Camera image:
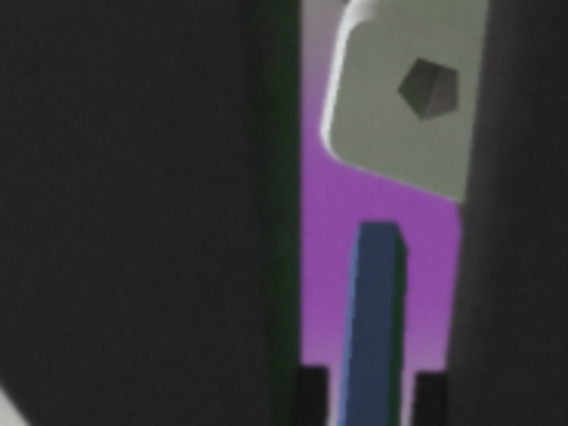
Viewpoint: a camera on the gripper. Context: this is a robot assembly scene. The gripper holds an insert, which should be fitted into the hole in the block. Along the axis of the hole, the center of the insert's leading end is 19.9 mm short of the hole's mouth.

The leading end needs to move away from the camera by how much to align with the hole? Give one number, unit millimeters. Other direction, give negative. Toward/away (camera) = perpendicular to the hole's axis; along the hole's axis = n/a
-6.6

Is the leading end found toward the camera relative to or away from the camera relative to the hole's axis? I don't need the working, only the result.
Away

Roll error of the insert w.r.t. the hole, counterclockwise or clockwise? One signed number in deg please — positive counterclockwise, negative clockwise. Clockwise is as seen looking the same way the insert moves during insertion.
15

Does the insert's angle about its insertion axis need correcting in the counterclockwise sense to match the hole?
No.

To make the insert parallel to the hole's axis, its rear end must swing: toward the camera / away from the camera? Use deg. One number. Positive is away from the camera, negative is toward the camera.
4

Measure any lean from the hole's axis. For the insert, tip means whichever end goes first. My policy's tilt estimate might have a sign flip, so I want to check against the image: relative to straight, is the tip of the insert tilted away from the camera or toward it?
The tip is tilted away from the camera.

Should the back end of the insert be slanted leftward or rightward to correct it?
It should be slanted leftward.
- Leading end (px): (379, 242)
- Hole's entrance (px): (430, 90)
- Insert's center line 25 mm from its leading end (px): (369, 395)
